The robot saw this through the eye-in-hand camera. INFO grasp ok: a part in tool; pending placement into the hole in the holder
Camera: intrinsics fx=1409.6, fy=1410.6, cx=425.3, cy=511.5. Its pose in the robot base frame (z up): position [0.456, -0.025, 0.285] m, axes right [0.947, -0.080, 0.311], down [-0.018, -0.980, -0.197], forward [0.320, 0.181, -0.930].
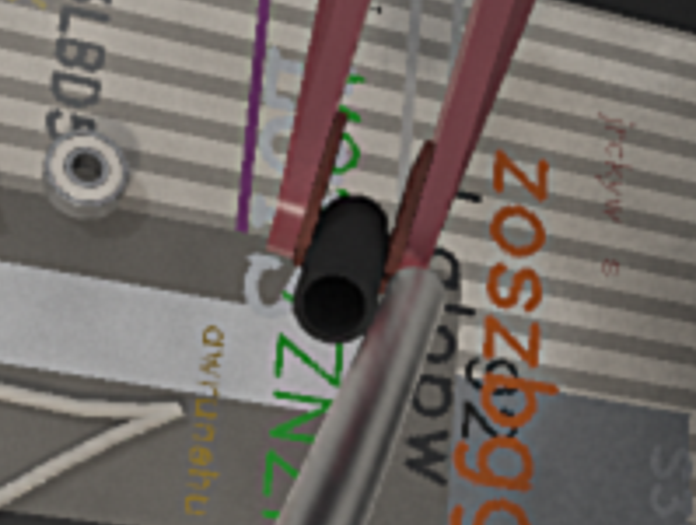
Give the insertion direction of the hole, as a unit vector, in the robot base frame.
[0.32, 0.64, -0.70]
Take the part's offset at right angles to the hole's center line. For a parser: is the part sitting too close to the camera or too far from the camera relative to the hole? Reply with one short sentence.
It is too close to the camera.
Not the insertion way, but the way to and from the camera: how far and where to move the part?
4.8 mm farther from the camera
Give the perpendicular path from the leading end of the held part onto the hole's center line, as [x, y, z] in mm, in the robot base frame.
[-10.8, -0.7, -5.6]
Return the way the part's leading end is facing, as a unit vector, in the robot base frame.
[0.42, 0.62, -0.67]
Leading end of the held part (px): [416, 295]
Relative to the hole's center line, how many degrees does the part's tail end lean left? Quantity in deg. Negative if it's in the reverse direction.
+6
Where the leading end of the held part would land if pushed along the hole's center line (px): [416, 290]
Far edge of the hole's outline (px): [328, 335]
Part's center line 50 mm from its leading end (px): [351, 452]
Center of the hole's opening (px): [334, 305]
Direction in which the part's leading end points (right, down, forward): [0.14, -0.48, 0.87]
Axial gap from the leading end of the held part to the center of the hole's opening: 2.3 mm
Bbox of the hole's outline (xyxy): [302, 274, 366, 335]
